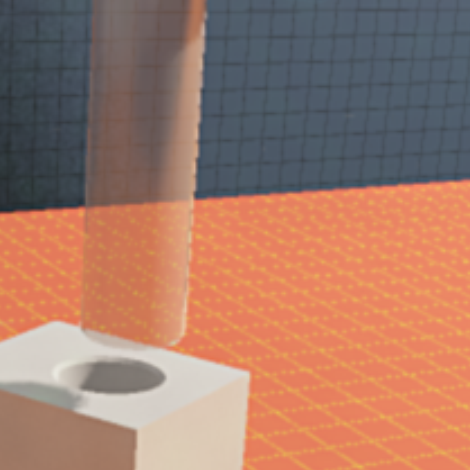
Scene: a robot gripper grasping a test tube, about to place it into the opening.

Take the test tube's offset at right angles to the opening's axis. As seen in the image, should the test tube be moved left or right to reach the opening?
Left

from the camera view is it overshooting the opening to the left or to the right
to the right

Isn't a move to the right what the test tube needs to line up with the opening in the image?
No

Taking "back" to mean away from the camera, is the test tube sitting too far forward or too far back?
too far forward
